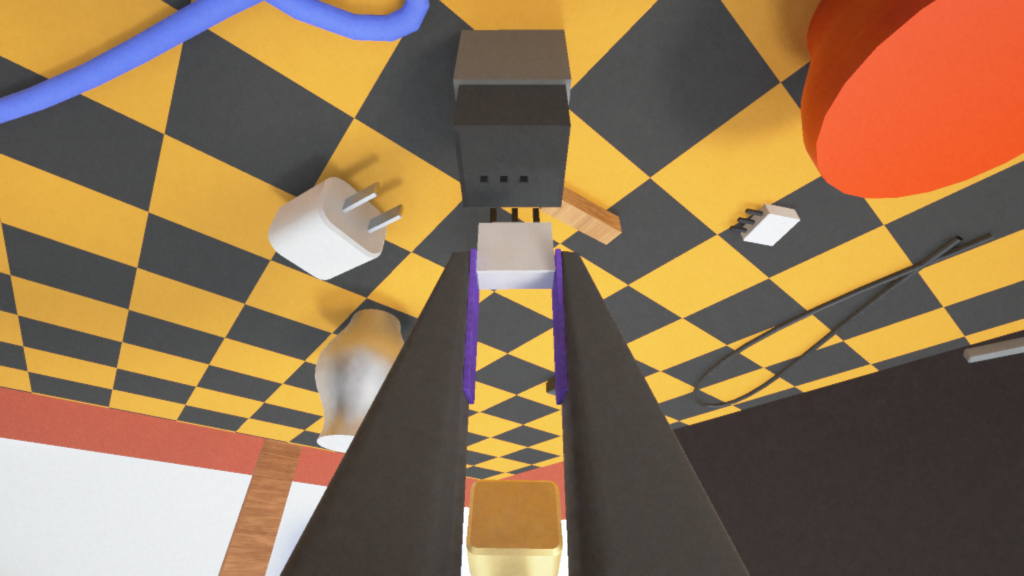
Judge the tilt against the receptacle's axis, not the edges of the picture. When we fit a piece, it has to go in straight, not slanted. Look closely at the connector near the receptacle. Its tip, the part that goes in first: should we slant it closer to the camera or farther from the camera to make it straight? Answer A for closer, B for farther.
A

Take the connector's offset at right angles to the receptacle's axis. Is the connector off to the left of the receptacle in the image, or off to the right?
It's off to the right.

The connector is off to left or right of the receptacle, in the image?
Right

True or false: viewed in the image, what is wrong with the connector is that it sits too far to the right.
True

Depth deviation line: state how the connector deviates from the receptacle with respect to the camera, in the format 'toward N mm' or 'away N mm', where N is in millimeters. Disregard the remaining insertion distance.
away 1 mm

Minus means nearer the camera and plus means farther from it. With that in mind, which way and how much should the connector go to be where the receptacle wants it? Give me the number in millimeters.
-1 mm
